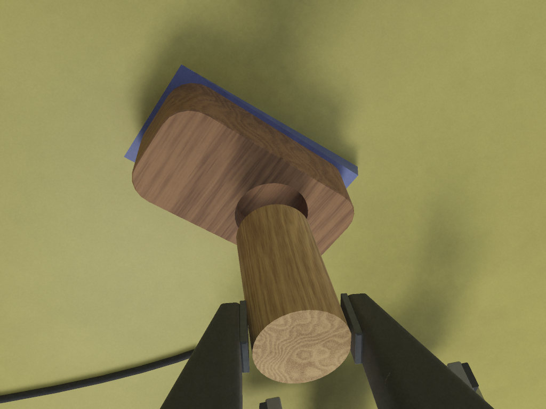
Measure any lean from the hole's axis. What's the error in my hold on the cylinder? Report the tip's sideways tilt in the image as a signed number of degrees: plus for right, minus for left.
-3.4°

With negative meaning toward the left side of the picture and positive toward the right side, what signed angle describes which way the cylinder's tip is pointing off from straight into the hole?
-3.4°

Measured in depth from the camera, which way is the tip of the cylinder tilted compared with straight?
Away from the camera

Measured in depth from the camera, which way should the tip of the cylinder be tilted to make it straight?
Toward the camera

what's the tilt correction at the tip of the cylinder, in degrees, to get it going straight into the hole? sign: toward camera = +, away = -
+3.4°
